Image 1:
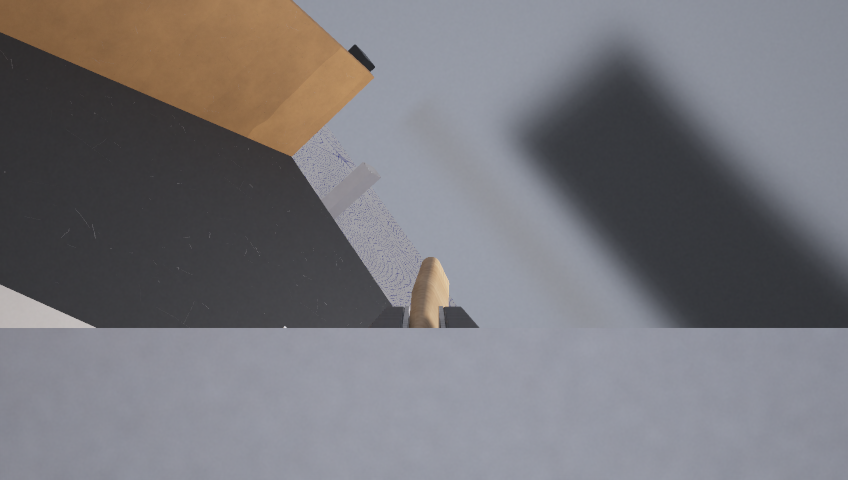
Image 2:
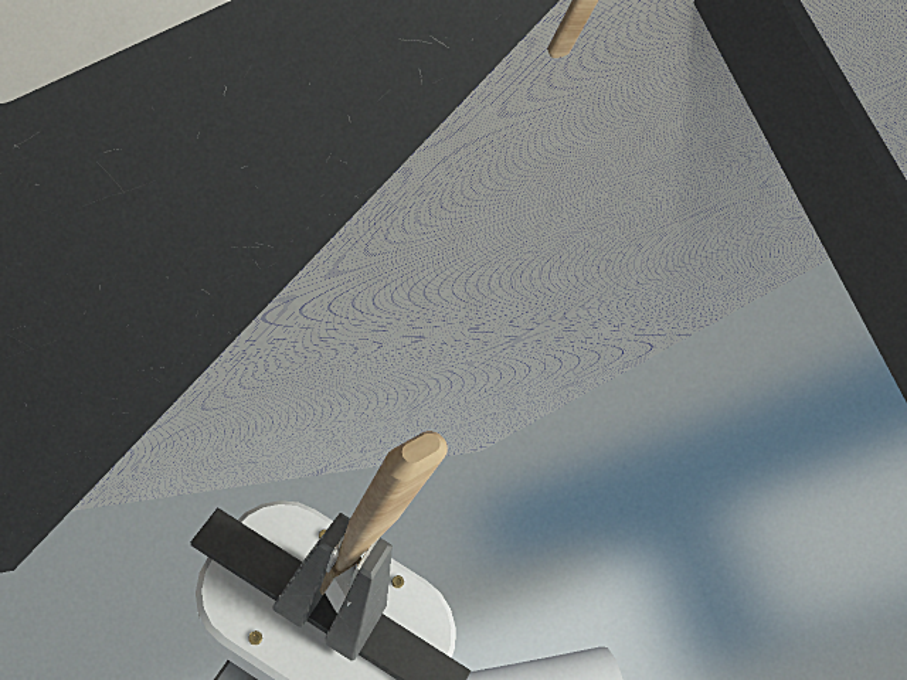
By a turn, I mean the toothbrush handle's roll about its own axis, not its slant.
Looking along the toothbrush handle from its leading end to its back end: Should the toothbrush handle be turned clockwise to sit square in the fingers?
no
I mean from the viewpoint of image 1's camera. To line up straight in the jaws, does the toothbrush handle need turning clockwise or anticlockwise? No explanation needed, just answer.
clockwise
